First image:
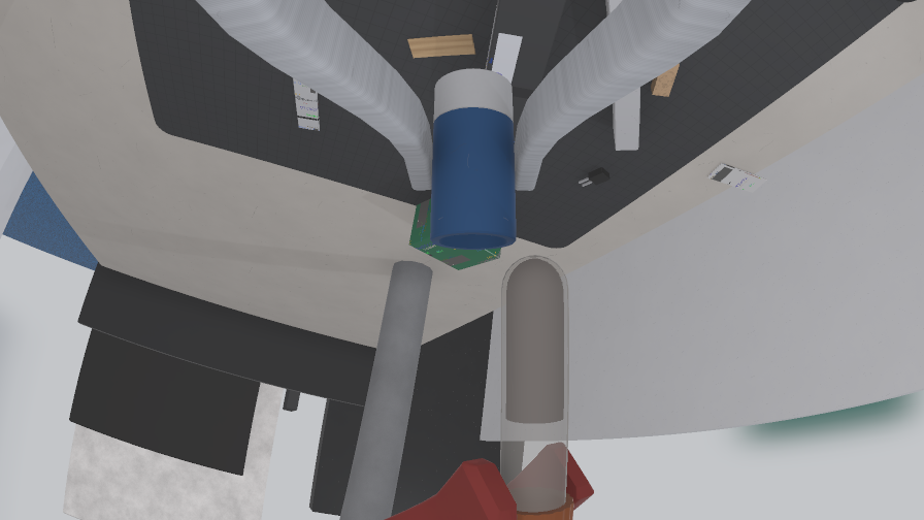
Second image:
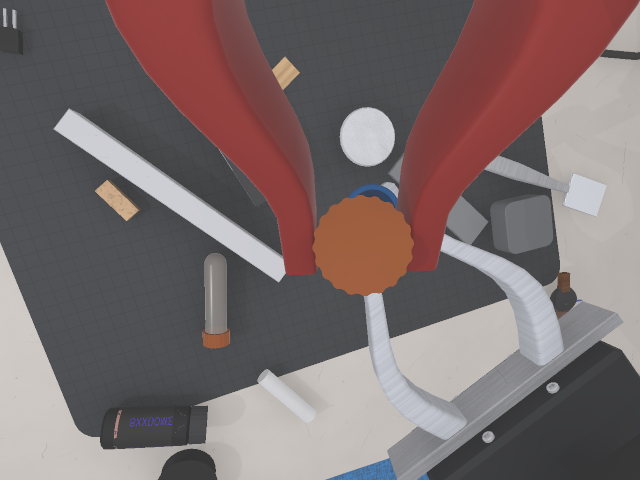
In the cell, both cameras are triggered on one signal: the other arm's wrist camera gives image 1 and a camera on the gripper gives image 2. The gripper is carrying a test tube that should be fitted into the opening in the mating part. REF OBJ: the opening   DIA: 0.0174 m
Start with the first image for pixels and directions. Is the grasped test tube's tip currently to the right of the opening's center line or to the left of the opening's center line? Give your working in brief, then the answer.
Tip at (534, 256), opening at (473, 242)
Gap along the axis ≈ 4.4 mm
Pushed straight in, it lands at (533, 238)
Its miss has a component of 60.9 px right
Scale that way ≈ 4.07 px/mm
Offset = 60.9 / 4.07 = 15.0 mm
Answer: Right
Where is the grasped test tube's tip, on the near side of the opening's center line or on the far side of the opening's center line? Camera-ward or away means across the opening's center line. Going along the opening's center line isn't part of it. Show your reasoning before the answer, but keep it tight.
Tip at (534, 256), opening at (473, 242)
Gap along the axis ≈ 4.4 mm
Pushed straight in, it lands at (533, 238)
Its miss has a component of 3.2 px to the near side
Scale that way ≈ 0.84 px/mm
Offset = 3.2 / 0.84 = 3.8 mm
Answer: Near side
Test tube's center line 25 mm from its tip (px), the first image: (535, 361)
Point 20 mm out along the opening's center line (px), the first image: (472, 322)
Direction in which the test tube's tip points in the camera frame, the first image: [0.01, -0.99, 0.17]
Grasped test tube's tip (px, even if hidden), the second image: (350, 246)
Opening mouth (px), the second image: (372, 212)
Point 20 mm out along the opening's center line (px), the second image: (378, 207)
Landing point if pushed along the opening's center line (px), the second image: (349, 246)
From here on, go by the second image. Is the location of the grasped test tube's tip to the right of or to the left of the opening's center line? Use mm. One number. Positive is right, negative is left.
-8.7
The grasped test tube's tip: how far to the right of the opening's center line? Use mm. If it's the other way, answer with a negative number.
-8.7
